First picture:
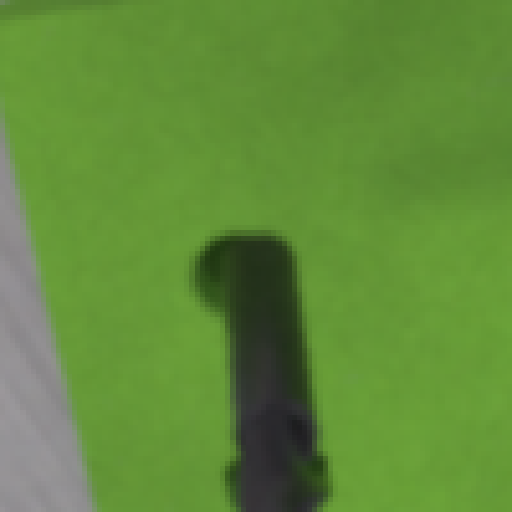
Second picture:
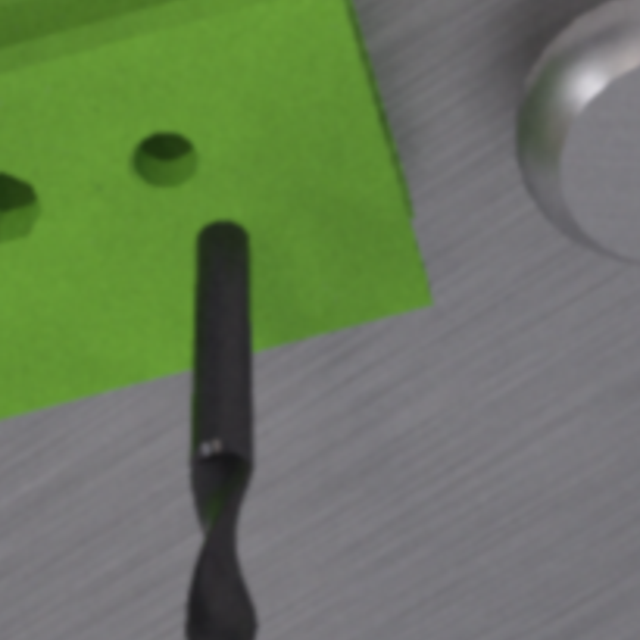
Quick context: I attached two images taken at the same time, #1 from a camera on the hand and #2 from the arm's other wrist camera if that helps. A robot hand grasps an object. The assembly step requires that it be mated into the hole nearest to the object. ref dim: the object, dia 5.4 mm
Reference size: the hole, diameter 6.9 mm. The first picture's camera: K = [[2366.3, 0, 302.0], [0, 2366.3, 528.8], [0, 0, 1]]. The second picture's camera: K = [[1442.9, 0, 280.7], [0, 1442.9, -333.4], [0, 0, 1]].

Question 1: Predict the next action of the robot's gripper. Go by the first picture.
Swing the object's back end 4° left, pivoting on its leading end. Shift the object 1 mm left and 6 mm away from the camera. Then push it straight in.
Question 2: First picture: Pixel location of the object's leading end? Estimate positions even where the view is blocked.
[259, 263]
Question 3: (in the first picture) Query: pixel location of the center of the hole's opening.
[238, 277]
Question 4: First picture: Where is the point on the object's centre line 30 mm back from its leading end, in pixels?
[280, 469]
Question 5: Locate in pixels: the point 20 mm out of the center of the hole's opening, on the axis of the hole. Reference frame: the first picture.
[230, 394]
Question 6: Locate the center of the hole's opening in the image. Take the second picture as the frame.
[165, 163]
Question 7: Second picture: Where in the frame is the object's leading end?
[223, 237]
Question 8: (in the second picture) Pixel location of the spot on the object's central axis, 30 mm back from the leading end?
[222, 510]
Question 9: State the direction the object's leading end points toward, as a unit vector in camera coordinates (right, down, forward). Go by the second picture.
[-0.04, -0.35, 0.94]
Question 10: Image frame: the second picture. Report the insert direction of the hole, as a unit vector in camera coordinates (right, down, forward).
[-0.05, -0.29, 0.96]
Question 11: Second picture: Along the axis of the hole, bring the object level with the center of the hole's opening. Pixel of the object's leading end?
[222, 171]
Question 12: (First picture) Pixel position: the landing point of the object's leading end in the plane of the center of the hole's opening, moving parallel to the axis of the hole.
[262, 207]
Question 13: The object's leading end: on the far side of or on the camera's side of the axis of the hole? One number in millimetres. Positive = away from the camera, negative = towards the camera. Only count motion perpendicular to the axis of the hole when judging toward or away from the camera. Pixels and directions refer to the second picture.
1
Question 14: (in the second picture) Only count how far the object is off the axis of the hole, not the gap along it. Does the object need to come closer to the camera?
Yes.
